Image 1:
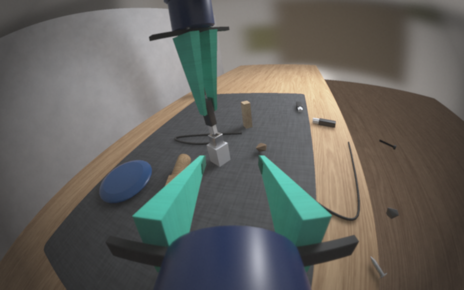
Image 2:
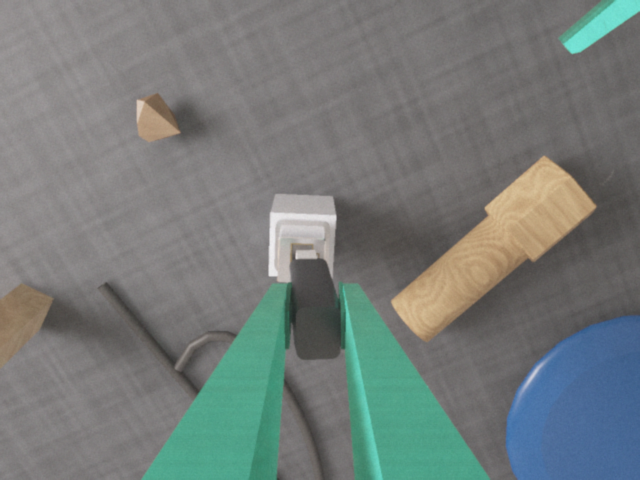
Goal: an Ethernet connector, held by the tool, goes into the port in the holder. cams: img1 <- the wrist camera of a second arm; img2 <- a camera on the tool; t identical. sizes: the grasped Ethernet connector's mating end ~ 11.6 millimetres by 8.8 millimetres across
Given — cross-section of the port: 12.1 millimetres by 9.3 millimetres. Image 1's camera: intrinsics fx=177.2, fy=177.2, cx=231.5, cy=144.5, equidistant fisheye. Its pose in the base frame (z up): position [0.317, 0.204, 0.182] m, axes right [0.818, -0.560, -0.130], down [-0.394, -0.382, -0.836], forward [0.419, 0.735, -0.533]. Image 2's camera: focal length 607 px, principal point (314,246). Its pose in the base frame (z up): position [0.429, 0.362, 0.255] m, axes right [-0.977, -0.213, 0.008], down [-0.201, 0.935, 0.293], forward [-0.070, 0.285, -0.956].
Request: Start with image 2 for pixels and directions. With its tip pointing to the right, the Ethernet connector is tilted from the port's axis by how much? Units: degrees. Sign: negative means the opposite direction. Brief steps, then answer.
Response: Tip at (305,266)
50 mm back along its center line: (317,326)
If it were straight, that would be at (304,326)
The difference has a component of 12.9 px to the right
At about 3.74 px/mm, that's 12.9 / 3.74 = 3.4 mm
Its back end leans asin(3.4 / 50) = 4° that way, so its tip points to the left
Final answer: -4

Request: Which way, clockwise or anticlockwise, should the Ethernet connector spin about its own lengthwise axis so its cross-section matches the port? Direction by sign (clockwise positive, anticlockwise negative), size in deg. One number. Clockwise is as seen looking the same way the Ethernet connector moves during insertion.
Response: +3

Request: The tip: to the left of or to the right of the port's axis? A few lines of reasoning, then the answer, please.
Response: Tip at (305,266), port at (301,260)
Gap along the axis ≈ 4.2 mm
Pushed straight in, it lands at (305,262)
Its miss has a component of 4.3 px to the right
Scale that way ≈ 2.84 px/mm
Offset = 4.3 / 2.84 = 1.5 mm
Final answer: right
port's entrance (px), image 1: (215,134)
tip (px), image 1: (213,132)
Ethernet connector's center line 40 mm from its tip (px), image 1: (207,109)
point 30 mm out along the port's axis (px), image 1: (211,117)
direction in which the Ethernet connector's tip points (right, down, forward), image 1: [0.18, 0.80, 0.57]
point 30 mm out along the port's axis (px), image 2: (300,292)
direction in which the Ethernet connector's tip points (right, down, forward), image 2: [-0.08, -0.29, 0.95]
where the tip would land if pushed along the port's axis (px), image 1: (214,134)
